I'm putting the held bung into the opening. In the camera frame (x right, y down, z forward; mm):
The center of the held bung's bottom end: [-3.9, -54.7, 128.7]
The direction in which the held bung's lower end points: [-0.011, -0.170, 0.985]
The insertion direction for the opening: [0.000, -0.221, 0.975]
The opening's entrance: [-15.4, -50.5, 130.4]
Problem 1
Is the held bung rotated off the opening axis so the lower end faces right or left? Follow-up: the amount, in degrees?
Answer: left, 1°
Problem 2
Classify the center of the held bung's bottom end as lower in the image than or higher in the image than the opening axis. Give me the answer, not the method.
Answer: higher
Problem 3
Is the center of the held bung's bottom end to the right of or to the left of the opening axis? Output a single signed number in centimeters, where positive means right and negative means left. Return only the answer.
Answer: 1.2
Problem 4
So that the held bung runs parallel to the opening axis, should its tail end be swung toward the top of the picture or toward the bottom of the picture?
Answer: down
